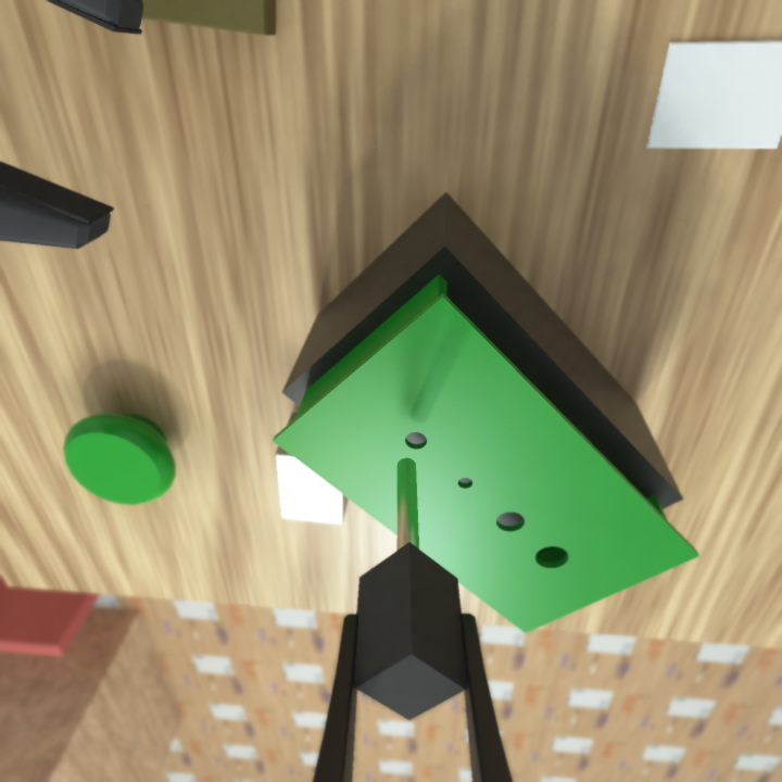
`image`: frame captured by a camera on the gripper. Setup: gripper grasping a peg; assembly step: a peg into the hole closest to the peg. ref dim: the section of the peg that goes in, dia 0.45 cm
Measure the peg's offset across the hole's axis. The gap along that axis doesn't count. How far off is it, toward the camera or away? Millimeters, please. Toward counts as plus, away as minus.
-0.7 mm
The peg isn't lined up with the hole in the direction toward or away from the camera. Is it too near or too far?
Too far
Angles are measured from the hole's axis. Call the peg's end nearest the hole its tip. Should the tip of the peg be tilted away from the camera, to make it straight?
No
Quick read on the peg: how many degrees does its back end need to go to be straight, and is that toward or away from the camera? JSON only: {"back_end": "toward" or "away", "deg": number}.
{"back_end": "away", "deg": 4}
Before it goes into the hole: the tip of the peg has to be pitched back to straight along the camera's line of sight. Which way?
Toward the lens
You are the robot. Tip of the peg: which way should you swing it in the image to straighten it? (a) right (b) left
a
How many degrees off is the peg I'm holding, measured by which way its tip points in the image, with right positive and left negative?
-4°
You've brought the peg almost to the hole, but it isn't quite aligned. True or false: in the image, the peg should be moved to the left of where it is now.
False
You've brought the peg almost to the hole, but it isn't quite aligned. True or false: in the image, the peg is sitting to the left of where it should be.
True
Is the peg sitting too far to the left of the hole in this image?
Yes
